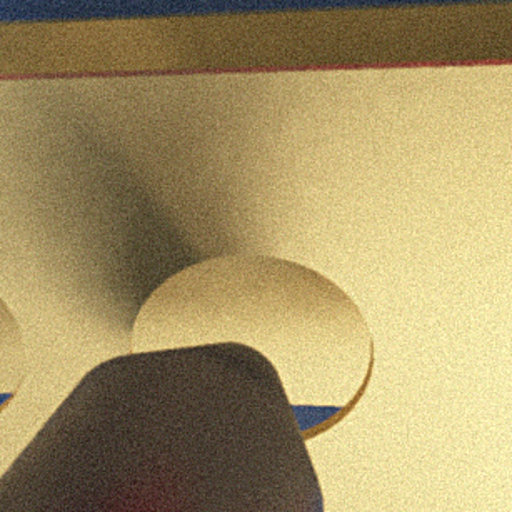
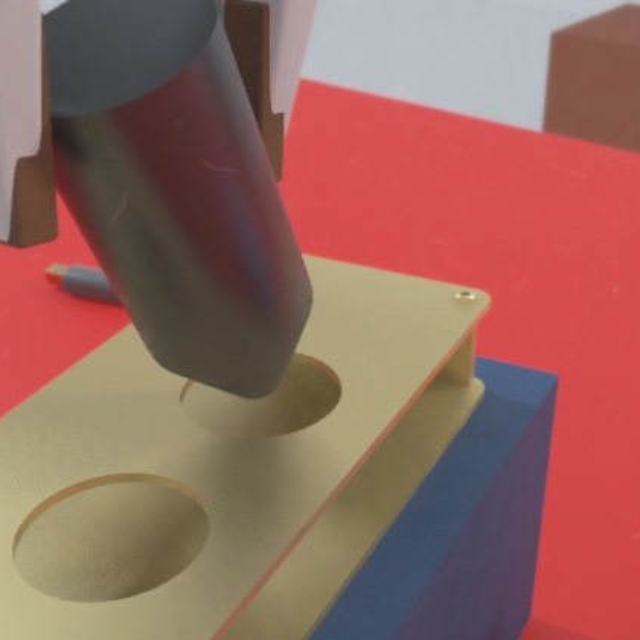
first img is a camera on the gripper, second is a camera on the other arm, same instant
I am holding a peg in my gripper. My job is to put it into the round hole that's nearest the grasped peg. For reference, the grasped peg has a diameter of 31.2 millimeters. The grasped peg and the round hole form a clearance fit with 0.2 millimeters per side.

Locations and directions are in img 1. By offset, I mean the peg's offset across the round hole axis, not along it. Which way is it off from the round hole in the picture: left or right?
Left

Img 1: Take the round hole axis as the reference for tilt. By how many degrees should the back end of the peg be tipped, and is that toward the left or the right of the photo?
21°, toward the right.
